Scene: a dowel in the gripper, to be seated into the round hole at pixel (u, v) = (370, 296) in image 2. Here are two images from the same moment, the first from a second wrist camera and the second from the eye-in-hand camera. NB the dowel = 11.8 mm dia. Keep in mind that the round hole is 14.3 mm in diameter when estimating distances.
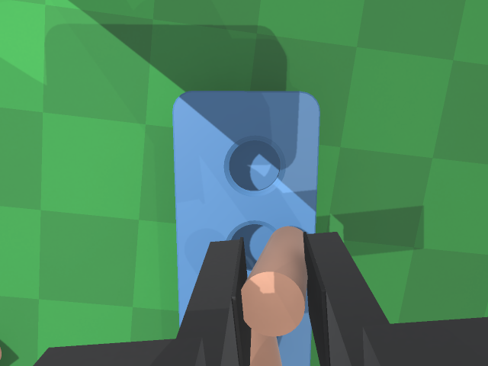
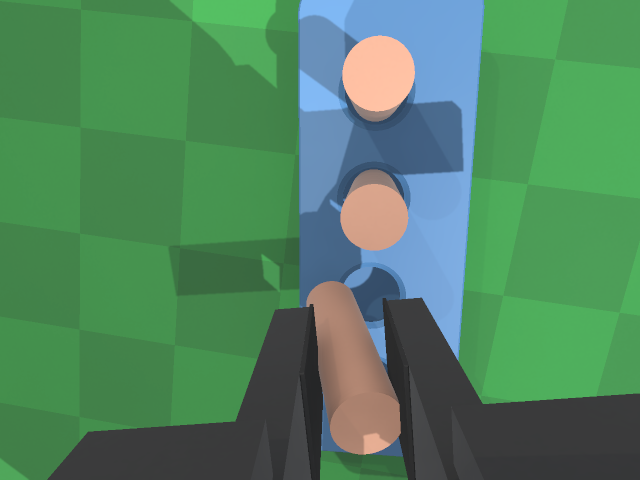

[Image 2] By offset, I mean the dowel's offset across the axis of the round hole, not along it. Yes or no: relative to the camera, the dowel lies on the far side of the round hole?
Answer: Yes

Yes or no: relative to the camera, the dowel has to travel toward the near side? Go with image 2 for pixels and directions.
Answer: Yes

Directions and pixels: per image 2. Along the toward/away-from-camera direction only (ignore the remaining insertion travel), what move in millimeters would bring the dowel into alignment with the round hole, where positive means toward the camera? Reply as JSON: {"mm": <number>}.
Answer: {"mm": 2.4}

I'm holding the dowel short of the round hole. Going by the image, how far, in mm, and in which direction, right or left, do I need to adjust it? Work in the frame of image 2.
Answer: 9.4 mm, right

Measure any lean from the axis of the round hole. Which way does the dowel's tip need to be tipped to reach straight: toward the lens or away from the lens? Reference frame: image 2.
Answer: Away from the lens, by 5°.

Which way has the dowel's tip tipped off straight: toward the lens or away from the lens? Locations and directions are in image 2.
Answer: Toward the lens, by 5°.

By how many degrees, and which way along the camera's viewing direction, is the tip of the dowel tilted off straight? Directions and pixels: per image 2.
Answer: 5° toward the camera

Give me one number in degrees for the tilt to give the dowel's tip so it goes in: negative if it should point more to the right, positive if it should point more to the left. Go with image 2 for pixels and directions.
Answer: -13°

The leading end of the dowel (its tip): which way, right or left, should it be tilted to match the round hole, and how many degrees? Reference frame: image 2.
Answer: Right, 13°
